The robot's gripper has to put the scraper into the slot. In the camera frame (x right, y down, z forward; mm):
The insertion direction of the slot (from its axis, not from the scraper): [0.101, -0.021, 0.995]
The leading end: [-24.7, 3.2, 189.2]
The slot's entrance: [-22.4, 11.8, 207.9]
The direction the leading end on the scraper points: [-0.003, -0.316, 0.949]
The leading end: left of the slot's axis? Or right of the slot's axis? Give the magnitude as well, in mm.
0 mm

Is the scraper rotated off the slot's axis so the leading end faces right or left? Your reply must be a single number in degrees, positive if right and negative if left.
-6

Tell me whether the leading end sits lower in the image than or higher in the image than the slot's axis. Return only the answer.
higher

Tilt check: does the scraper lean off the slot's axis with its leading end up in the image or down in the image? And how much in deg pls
up, 17°
